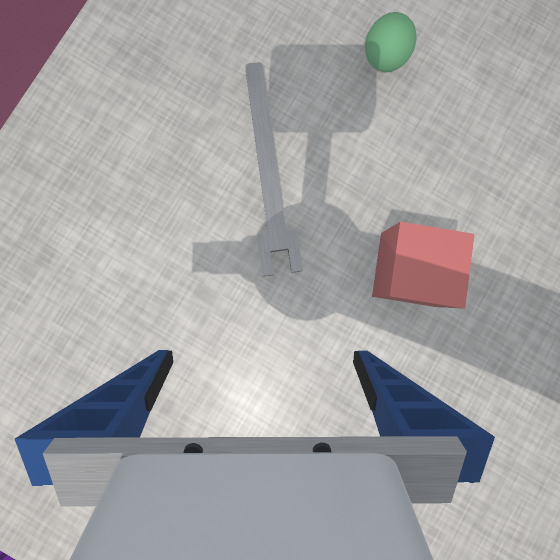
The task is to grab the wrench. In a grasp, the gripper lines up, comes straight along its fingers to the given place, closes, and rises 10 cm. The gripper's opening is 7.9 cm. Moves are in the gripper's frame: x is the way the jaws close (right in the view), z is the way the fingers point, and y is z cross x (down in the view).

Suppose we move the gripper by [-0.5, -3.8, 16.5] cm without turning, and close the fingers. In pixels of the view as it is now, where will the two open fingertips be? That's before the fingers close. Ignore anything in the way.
[216, 206] and [308, 207]

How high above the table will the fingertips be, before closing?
0.7 cm

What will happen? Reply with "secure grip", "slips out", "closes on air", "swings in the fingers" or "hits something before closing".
secure grip

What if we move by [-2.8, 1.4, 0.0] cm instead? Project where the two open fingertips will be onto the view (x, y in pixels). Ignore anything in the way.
[114, 382] and [289, 382]

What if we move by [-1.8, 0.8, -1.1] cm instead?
[123, 388] and [314, 388]

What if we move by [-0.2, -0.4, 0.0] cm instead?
[166, 348] and [349, 349]

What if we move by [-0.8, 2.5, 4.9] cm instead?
[187, 342] and [317, 343]

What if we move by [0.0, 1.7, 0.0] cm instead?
[176, 387] and [349, 387]

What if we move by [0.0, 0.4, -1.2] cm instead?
[165, 383] and [359, 383]

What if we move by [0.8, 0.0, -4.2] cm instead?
[162, 432] and [407, 431]

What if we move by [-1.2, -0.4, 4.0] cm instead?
[171, 307] and [316, 308]
